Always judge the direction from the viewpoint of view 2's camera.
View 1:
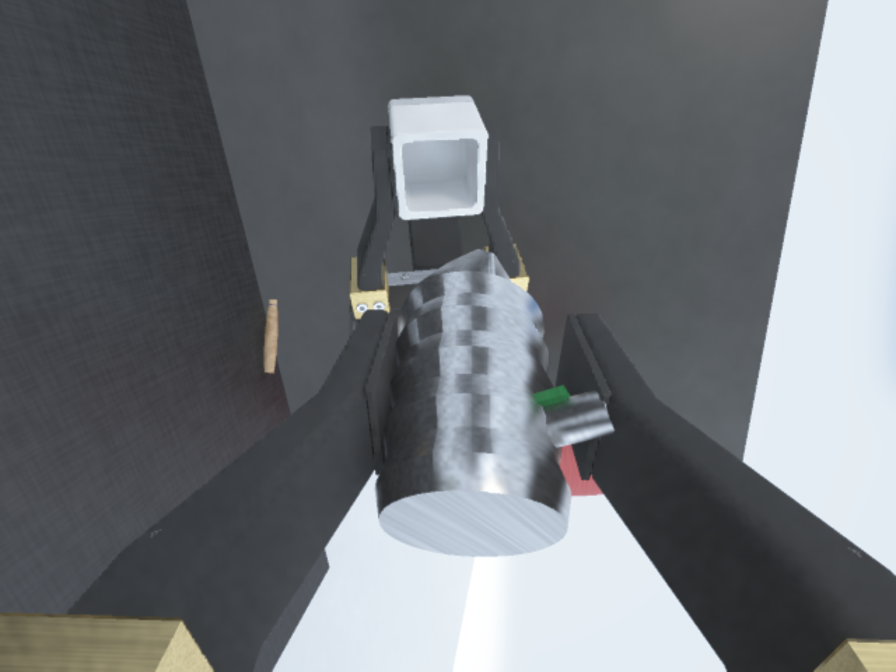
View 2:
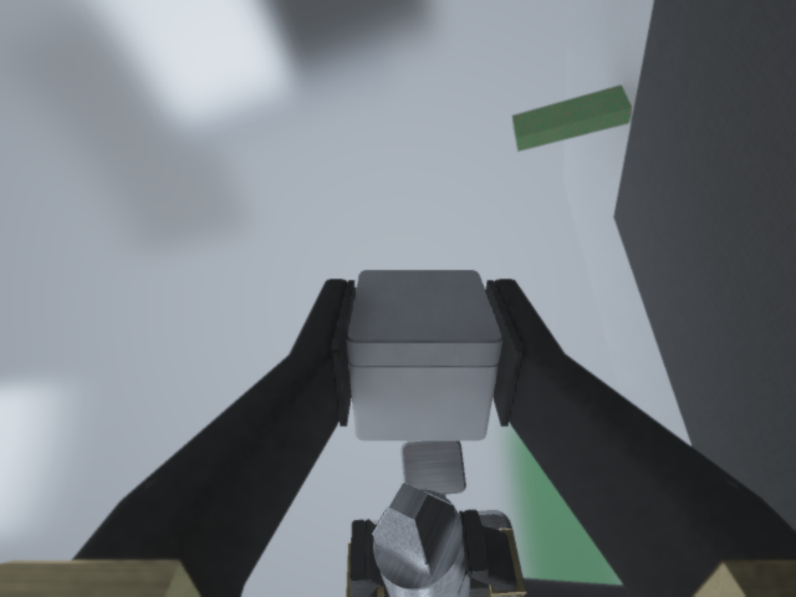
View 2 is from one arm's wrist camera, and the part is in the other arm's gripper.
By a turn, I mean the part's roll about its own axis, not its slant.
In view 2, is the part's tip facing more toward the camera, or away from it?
toward

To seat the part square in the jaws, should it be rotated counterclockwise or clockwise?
counterclockwise
